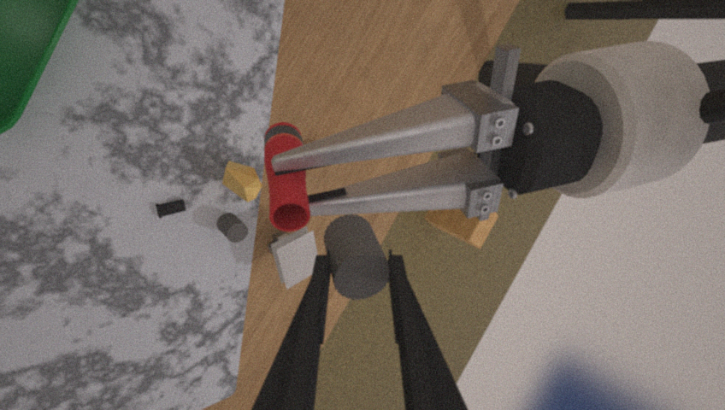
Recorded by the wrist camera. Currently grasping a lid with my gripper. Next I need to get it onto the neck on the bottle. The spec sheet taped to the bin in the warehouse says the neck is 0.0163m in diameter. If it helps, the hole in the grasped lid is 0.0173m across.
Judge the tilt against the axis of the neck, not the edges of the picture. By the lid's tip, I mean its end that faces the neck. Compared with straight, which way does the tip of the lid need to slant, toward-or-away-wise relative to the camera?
Toward the camera
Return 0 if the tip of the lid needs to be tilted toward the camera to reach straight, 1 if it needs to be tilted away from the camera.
0
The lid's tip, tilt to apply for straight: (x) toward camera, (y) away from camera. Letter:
x
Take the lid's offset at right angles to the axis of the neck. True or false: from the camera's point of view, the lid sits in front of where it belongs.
False
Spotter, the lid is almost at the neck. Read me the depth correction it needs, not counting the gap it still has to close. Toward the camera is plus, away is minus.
+14 mm
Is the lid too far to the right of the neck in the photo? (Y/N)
Y
